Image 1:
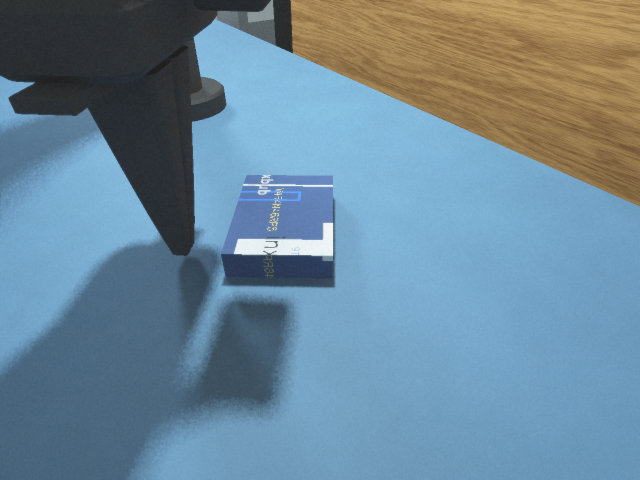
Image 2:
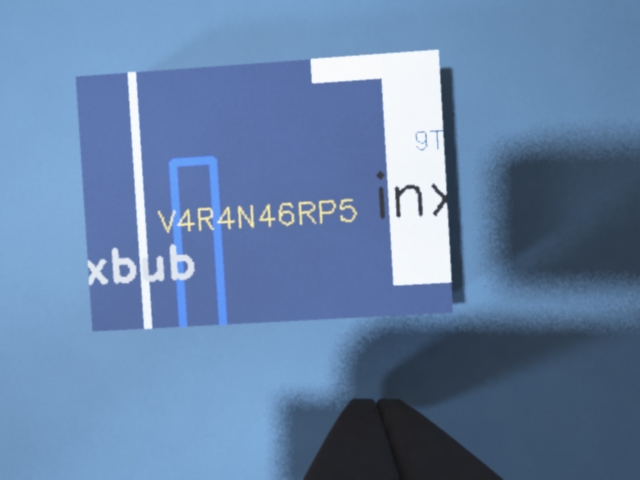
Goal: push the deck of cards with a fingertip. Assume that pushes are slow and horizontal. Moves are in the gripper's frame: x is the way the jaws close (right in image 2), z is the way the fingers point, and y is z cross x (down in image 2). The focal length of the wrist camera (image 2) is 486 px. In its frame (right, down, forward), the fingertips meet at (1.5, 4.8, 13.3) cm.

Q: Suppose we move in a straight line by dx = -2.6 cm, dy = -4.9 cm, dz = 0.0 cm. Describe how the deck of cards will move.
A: It slides along with almost no turn.

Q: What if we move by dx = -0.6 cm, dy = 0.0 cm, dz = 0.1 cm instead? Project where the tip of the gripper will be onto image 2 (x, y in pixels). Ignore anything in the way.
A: (354, 411)

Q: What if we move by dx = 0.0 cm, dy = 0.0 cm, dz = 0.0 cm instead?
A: (376, 414)
